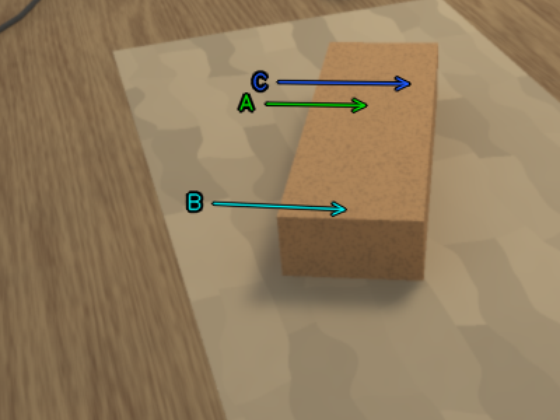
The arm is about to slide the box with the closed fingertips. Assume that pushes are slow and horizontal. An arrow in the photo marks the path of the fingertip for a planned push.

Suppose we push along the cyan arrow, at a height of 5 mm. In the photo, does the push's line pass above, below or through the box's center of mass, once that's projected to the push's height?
Below it

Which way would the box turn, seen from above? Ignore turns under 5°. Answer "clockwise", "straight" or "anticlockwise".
anticlockwise
